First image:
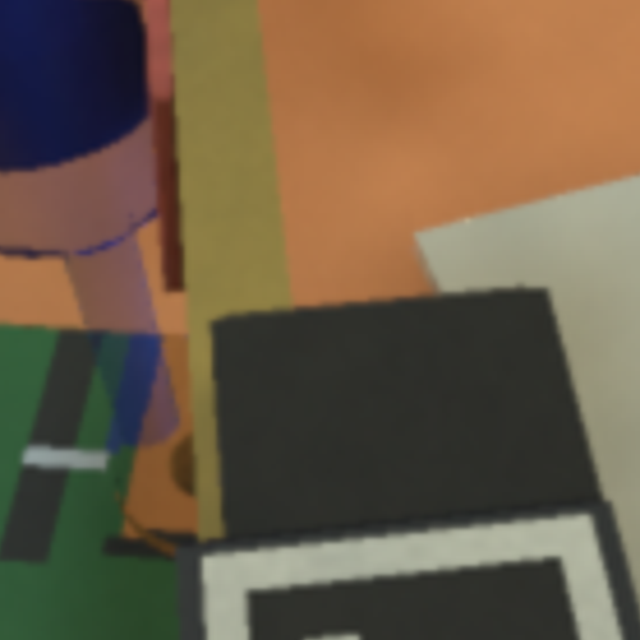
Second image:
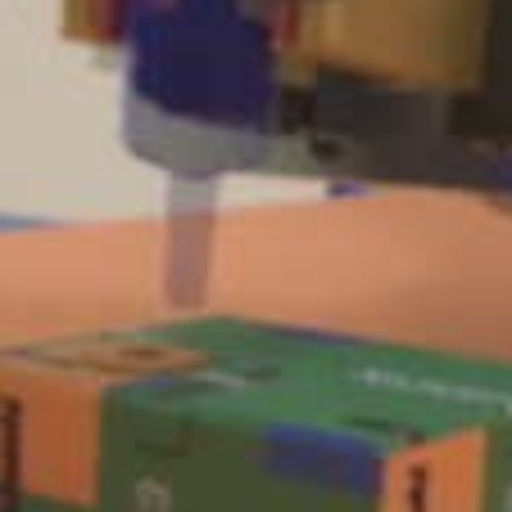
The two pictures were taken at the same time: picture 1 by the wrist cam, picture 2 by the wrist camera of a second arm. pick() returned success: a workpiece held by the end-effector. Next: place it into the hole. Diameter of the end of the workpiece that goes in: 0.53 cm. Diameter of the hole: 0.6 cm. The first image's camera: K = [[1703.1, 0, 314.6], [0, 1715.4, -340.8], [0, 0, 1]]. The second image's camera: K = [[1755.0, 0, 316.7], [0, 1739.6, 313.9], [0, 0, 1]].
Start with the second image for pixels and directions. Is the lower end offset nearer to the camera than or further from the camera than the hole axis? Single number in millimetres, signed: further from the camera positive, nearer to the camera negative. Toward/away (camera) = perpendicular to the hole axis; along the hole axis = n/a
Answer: -0.7

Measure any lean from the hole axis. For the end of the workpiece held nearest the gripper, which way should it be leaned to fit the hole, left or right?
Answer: left

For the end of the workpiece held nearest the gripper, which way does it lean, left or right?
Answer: right

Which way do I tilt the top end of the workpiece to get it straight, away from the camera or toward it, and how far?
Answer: Away from the camera, 20 degrees
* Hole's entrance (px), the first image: (209,462)
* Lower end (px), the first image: (150,428)
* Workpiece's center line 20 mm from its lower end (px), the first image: (79,173)
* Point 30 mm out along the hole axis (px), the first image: (192,151)
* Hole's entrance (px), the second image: (142,353)
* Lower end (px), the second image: (185,300)
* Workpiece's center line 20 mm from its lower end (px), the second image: (198,126)
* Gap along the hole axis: 6.0 mm
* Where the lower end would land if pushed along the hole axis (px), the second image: (182,356)
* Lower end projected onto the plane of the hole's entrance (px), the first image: (154,484)
